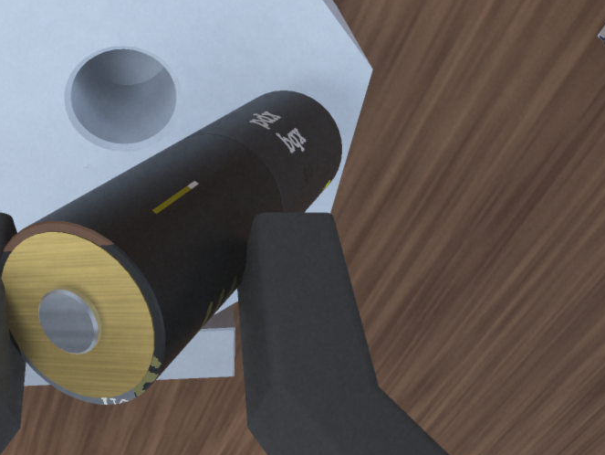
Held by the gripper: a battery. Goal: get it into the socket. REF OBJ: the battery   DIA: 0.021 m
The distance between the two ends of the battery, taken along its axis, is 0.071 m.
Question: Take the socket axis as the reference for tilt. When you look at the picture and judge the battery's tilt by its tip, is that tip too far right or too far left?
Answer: The tip is too far right.
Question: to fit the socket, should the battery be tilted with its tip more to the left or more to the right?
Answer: left
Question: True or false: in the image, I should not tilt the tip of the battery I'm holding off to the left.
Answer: False
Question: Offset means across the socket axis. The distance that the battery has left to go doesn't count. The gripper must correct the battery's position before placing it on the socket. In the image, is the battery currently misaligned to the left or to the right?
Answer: To the right
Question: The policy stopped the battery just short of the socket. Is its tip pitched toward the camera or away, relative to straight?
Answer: Its tip is pitched away from the camera.
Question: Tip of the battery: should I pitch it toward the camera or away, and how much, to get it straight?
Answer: Toward, 20°
